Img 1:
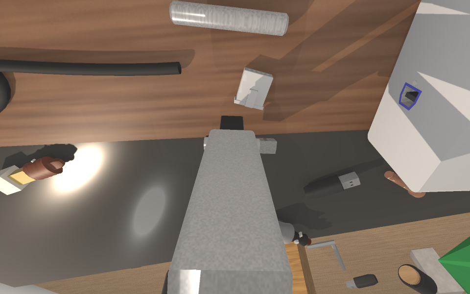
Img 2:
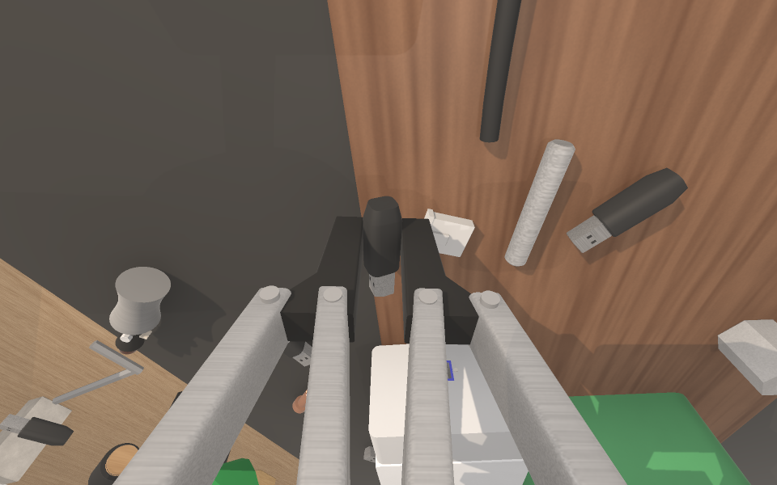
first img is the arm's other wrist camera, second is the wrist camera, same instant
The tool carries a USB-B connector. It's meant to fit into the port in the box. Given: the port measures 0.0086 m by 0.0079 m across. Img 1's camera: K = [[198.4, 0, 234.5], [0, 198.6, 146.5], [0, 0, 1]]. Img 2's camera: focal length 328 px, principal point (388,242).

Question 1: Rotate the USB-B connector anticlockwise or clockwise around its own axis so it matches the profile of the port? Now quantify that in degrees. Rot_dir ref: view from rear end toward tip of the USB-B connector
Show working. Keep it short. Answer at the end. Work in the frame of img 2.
Across its tip, its midline runs from (371,292) to (389,286)
Matched to the port, that would run from (371,289) to (390,289)
So it's rolled about 24° anticlockwise
So: 24° clockwise

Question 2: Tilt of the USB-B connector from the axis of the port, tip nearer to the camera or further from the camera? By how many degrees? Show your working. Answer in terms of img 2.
If it were straight, the USB-B connector would be seen about 45° from end-on
It's seen about 43° from end-on
Its rear end leans 45 - 43 = 2° nearer to the camera, so its tip points further from the camera
So: 2° further

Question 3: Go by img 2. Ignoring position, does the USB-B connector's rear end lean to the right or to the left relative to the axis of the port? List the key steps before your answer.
Tip at (380,289)
30 mm back along its center line: (382,225)
If it were straight, that would be at (371,224)
The difference has a component of 11.3 px to the right
At about 3.04 px/mm, that's 11.3 / 3.04 = 3.7 mm
Its rear end leans asin(3.7 / 30) = 7° that way, so its tip points to the left
So: Right

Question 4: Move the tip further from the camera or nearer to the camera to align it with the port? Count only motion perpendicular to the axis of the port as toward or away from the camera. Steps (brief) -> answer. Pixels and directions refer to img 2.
Img 2: tip at (380,289), port at (442,370)
Img 1: tip at (275,146), port at (408,97)
Let g be the gap along the axis, d the offset away from img 2's camera, and s the offset to the right in img 2
s ≈ -24.0 mm
In img 2 it looks 27.5 mm out along the axis: 0.52 g + 0.85 d + 0.11 s = 27.5
In img 1 it looks 54.6 mm out along the axis: 0.8 g + 0.53 d - 0.28 s = 54.6
Solving: g = 61.1 mm, d = -1.9 mm
So: Further
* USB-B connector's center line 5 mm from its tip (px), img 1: (266,145)
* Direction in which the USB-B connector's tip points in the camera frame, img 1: [1.00, 0.03, 0.03]
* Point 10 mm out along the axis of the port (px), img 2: (442,359)
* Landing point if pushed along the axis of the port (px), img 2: (393,377)
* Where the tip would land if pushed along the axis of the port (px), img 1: (390,140)

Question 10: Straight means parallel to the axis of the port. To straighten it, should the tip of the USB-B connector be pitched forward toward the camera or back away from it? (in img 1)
The tip should be pitched forward toward the camera.
